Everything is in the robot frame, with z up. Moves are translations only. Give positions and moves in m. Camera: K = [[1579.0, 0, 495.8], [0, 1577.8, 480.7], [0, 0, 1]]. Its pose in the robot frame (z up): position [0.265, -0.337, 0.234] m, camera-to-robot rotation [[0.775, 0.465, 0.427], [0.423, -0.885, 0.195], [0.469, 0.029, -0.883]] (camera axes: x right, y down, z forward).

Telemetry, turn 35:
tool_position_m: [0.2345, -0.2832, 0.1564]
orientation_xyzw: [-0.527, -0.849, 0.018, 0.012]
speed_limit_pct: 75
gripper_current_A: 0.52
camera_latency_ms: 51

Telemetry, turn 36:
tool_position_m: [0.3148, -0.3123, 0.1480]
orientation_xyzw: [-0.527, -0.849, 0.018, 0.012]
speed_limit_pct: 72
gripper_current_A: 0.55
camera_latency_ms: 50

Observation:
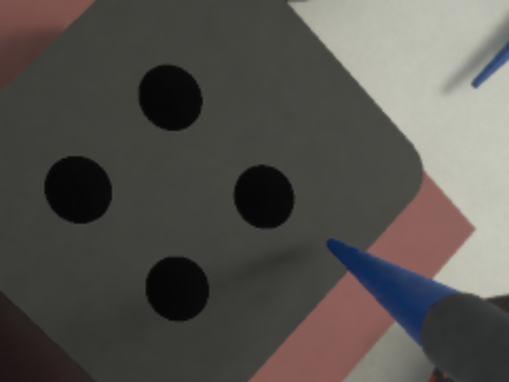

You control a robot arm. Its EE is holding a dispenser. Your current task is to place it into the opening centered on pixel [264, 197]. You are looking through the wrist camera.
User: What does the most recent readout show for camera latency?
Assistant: 50 ms
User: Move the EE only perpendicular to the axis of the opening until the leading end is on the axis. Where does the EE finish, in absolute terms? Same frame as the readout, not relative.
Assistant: [0.3060, -0.3111, 0.1480]
